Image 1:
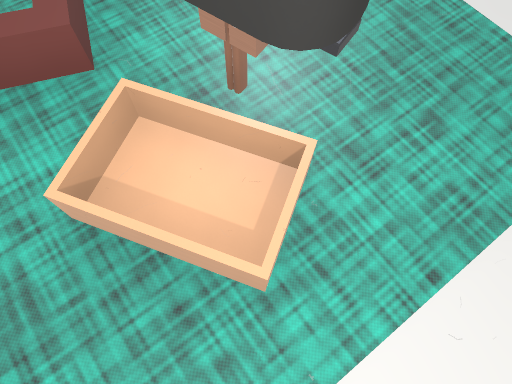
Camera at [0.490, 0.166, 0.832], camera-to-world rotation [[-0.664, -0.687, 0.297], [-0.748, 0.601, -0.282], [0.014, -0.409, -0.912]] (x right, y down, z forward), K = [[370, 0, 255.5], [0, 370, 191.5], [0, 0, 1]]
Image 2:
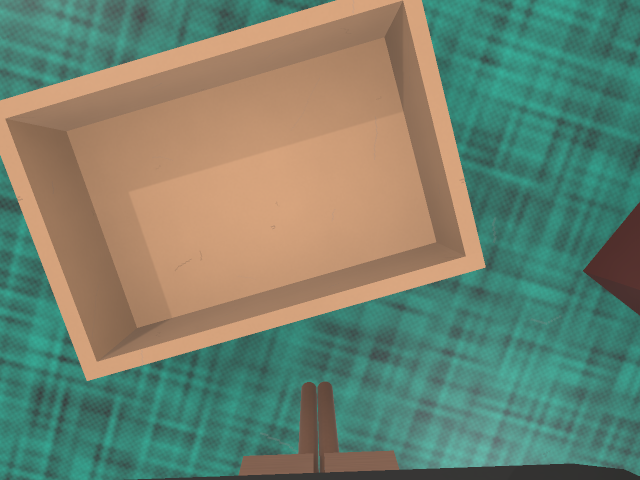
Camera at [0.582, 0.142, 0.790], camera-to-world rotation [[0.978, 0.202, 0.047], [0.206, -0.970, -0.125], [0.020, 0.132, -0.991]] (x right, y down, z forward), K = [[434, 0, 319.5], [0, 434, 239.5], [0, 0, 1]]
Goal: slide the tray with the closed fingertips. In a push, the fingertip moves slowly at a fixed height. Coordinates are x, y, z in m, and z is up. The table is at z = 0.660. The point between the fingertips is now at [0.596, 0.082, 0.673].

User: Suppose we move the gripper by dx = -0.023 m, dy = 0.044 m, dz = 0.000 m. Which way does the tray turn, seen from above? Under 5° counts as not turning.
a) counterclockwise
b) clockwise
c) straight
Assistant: c
